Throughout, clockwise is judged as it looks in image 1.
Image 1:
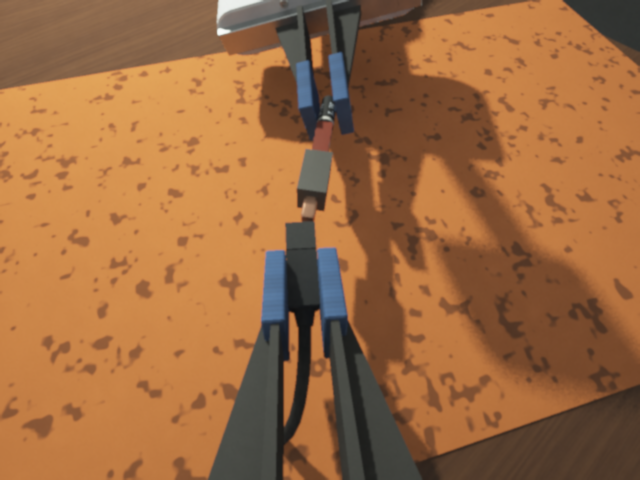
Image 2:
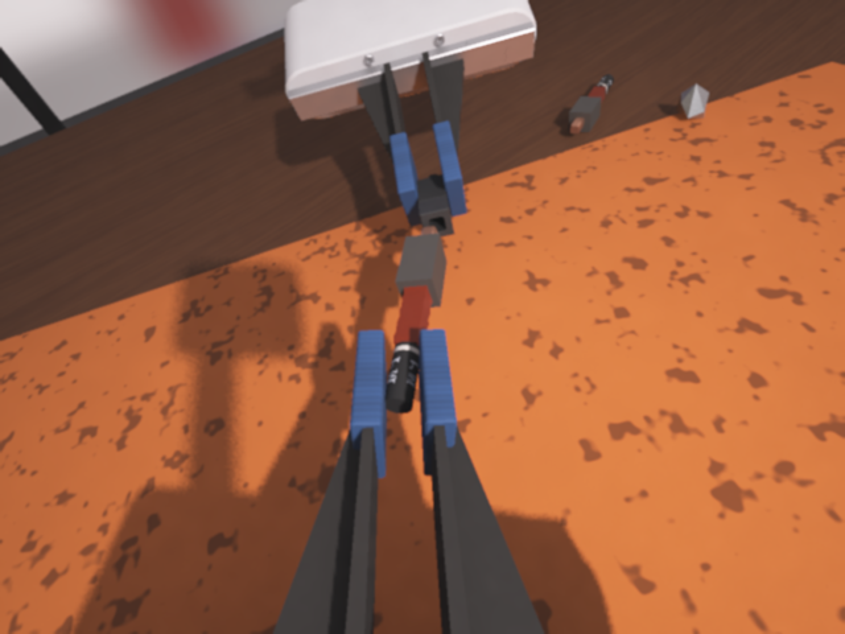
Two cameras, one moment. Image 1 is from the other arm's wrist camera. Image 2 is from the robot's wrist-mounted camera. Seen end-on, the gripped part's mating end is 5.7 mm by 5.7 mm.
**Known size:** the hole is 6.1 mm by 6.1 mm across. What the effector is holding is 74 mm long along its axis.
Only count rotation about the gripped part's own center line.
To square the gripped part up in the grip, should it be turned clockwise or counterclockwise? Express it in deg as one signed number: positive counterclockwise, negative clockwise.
15.6
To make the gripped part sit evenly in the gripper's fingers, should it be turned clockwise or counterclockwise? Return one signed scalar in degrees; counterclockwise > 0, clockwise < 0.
15.6
